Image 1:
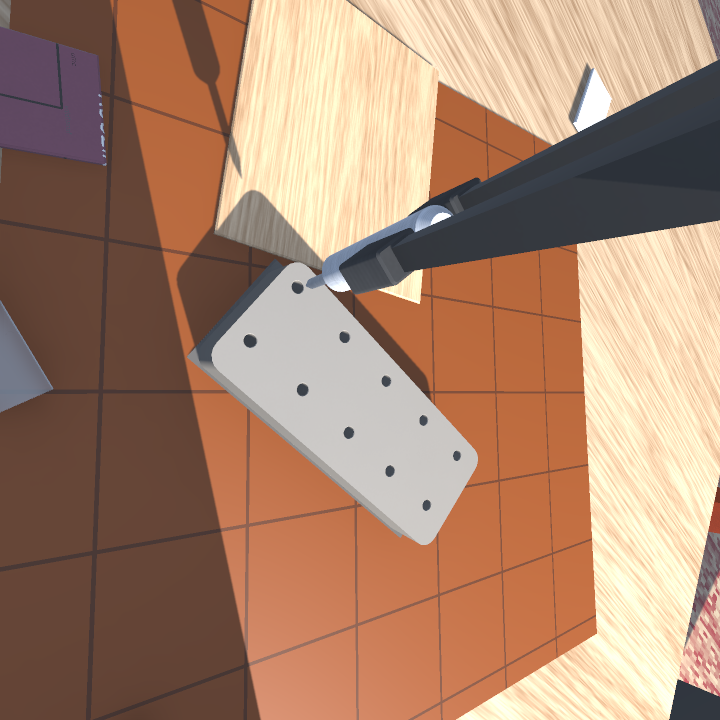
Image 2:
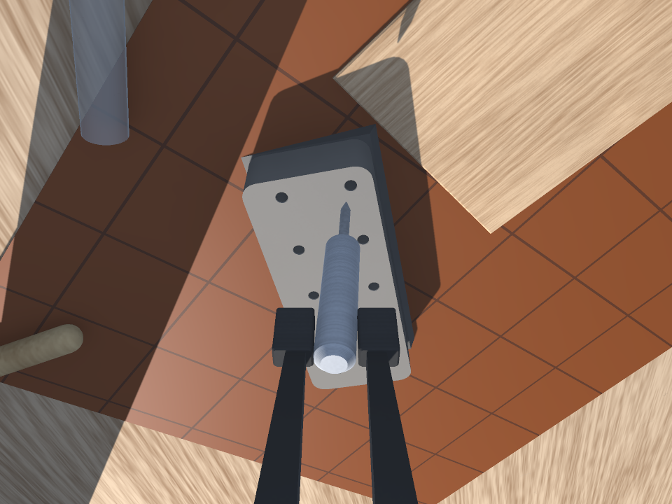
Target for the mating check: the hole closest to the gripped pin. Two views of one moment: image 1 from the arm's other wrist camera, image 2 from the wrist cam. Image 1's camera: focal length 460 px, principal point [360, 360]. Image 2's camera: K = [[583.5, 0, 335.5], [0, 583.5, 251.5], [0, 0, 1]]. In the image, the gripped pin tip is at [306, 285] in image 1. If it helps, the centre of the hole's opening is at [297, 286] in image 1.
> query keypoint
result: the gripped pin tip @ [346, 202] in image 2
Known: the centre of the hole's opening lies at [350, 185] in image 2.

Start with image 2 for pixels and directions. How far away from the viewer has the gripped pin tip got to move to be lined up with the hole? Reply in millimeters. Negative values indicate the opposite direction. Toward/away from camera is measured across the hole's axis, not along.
0.2
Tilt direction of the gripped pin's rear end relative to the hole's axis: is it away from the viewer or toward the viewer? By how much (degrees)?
3° toward
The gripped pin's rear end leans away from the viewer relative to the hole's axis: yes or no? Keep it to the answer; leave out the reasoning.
No
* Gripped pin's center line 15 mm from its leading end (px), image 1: [323, 278]
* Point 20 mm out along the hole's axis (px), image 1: [323, 279]
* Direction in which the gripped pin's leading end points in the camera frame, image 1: [-0.45, 0.00, 0.89]
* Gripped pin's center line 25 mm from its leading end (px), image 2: [342, 245]
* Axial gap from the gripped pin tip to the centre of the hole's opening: 10.5 mm
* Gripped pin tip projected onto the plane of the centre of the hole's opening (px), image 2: [345, 185]
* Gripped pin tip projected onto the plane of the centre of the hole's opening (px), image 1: [293, 289]
